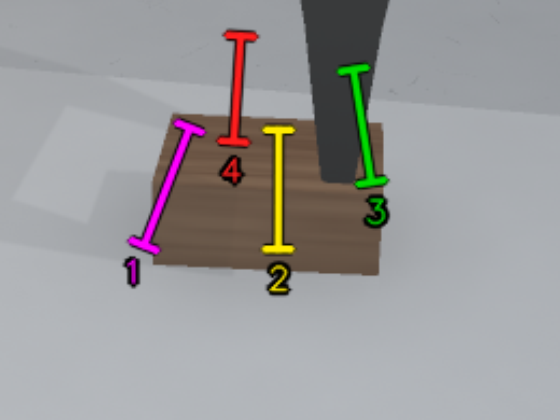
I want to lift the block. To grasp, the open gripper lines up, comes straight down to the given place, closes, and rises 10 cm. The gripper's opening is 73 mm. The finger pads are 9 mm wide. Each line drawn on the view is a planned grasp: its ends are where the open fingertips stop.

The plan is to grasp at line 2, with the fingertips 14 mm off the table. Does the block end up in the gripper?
Yes
